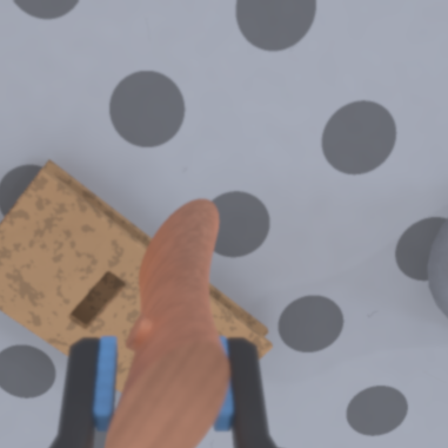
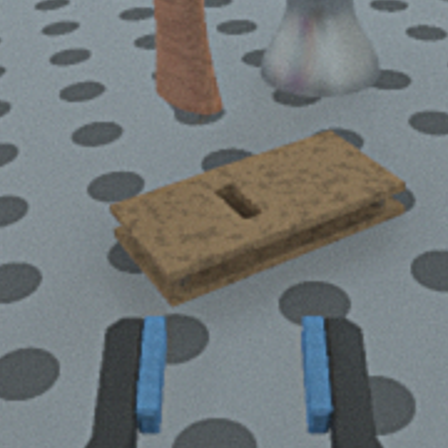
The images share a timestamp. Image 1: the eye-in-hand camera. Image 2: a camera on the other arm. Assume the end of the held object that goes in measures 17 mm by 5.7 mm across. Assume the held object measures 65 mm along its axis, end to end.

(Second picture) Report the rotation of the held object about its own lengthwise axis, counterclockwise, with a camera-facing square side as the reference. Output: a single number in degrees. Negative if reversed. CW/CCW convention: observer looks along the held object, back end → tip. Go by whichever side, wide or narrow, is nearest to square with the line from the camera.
35
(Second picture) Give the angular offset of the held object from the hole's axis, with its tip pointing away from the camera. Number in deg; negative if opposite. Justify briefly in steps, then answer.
If it were straight, the held object would be seen about 62° from end-on
It's seen about 60° from end-on
Its back end leans 62 - 60 = 2° toward the camera, so its tip points away from the camera
=> 2
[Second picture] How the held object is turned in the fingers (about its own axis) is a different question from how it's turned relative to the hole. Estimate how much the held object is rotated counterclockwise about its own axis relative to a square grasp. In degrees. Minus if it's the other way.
-29
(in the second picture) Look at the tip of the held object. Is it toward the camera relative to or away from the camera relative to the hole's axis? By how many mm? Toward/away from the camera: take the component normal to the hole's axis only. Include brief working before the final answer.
The second picture: tip at (190, 120), hole at (237, 200)
The first picture: tip at (178, 238), hole at (96, 301)
Let g be the gap along the axis, d the offset away from the second picture's camera, and s the offset to the right in the second picture
s ≈ -11.4 mm
In the second picture it looks 24.3 mm out along the axis: 0.84 g + 0.55 d + 0.02 s = 24.3
In the first picture it looks -17.3 mm out along the axis: 0.46 g - 0.53 d + 0.71 s = -17.3
Solving: g = 11.4 mm, d = 27.2 mm
=> 27.2 mm away
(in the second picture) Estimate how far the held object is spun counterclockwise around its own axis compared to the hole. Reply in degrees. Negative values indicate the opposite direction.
11
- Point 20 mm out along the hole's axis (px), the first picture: (88, 341)
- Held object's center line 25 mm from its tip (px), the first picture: (175, 287)
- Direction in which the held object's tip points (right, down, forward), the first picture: [0.05, -0.43, 0.90]
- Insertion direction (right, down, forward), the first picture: [0.00, -0.43, 0.90]
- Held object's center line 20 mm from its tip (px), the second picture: (184, 59)
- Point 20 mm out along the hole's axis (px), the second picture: (233, 136)
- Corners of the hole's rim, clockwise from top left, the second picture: (213, 190), (231, 183), (263, 212), (244, 219)
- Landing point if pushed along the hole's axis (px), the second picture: (193, 153)
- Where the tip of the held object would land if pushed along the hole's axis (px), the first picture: (177, 221)
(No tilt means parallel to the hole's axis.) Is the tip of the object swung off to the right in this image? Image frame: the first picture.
Yes.
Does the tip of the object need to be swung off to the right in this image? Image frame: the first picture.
No.
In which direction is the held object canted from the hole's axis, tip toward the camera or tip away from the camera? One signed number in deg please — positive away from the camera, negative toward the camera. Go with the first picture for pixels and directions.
-1
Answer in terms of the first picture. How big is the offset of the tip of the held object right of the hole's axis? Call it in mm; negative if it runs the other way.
18.1
